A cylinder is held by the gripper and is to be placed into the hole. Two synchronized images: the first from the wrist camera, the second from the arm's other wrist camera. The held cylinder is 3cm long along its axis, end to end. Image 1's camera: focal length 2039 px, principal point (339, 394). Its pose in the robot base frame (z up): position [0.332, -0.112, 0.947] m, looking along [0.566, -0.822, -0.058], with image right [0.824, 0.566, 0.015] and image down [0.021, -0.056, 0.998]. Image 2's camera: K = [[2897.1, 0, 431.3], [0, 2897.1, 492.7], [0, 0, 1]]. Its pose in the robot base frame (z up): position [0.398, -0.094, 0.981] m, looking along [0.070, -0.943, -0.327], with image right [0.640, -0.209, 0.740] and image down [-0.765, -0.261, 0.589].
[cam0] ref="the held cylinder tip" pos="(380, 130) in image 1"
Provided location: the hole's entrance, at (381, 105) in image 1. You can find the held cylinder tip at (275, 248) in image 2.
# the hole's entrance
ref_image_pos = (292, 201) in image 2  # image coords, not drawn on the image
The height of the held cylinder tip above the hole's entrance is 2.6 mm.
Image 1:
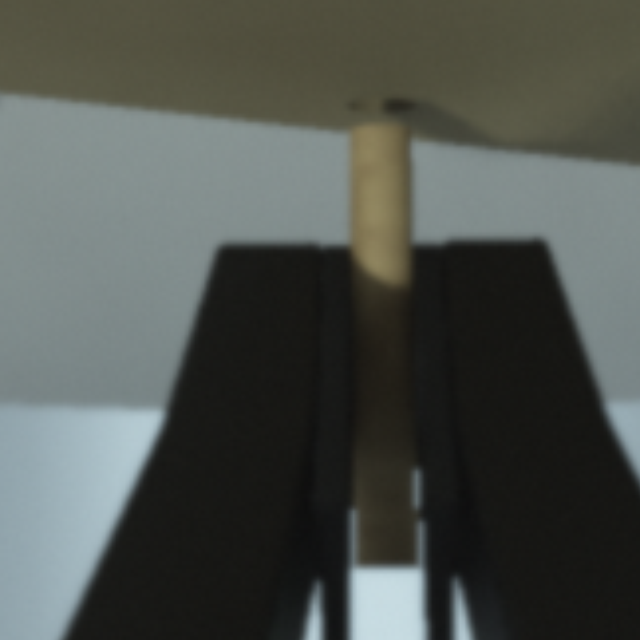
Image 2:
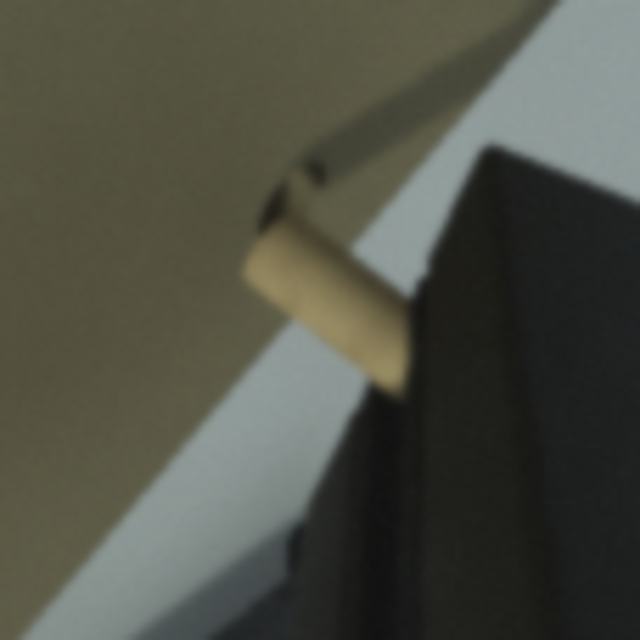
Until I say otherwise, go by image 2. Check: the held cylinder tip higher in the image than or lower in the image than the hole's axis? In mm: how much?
lower, 2.4 mm
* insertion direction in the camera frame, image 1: [-0.01, -1.00, 0.06]
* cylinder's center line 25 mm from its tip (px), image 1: (385, 497)
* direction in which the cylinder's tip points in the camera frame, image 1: [-0.01, -1.00, 0.06]
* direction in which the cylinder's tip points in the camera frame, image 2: [-0.74, -0.59, 0.33]

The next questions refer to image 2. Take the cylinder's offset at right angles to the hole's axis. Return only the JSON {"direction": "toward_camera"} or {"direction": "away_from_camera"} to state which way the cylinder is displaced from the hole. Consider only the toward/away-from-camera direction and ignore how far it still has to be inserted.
{"direction": "toward_camera"}

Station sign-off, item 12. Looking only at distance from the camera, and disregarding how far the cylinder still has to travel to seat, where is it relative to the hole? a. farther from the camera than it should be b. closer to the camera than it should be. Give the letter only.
b
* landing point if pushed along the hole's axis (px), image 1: (379, 92)
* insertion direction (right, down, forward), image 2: [-0.74, -0.59, 0.33]
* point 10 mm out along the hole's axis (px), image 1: (384, 246)

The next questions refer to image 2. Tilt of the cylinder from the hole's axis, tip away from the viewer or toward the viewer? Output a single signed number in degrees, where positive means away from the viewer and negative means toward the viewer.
0
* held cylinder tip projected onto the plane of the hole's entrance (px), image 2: (237, 218)
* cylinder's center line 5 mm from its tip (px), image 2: (349, 306)
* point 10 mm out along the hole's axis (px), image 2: (437, 313)

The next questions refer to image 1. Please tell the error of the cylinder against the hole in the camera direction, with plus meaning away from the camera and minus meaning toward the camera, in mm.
-4.6 mm

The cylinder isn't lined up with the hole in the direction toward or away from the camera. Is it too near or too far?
Too near
